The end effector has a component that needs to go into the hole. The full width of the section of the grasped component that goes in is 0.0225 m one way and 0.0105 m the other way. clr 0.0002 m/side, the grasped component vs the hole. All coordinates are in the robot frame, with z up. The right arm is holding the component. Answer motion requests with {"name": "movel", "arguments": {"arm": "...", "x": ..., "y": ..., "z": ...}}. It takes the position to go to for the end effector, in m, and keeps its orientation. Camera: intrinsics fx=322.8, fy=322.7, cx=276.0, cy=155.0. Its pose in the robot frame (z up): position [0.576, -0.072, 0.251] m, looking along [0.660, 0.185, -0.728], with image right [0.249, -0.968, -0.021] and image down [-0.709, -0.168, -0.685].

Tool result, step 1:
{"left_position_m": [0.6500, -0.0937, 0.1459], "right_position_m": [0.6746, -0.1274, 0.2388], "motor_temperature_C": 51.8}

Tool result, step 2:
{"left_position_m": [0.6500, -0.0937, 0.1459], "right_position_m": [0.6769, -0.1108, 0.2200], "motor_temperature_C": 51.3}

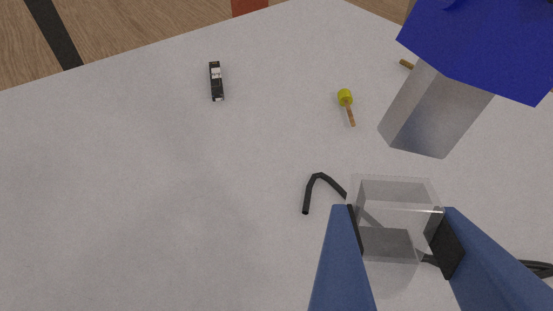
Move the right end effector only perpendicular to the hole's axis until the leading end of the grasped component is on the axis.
{"name": "movel", "arguments": {"arm": "right", "x": 0.6723, "y": -0.1104, "z": 0.2208}}
